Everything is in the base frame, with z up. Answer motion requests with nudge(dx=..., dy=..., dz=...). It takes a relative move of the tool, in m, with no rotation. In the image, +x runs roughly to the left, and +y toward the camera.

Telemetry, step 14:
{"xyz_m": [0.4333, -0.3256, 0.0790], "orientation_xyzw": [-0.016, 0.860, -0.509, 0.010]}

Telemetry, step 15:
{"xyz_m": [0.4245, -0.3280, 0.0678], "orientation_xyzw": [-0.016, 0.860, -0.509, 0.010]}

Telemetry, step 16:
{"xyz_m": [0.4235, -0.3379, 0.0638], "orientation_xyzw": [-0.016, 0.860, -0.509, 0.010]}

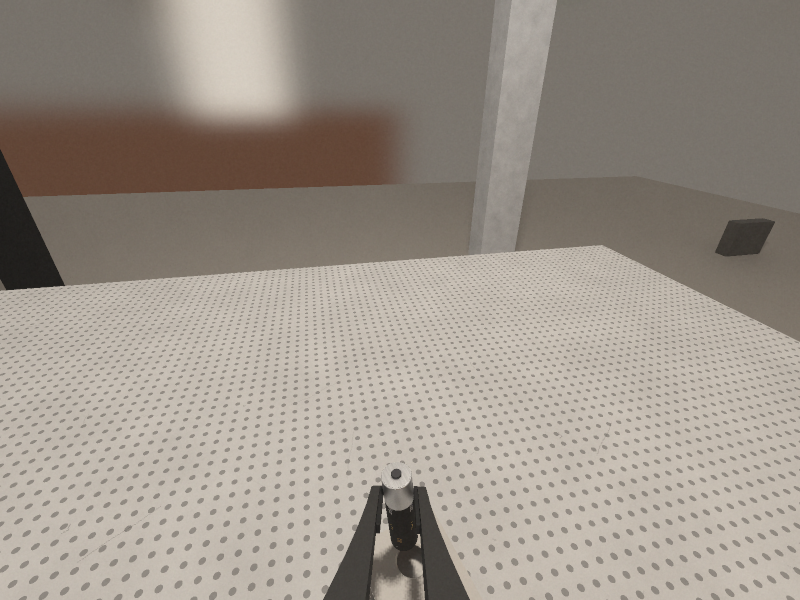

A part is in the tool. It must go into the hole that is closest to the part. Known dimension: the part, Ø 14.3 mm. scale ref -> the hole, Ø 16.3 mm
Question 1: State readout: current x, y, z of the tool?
[0.4235, -0.3379, 0.0638]
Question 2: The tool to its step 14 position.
nudge(dx=0.0098, dy=0.0123, dz=0.0152)
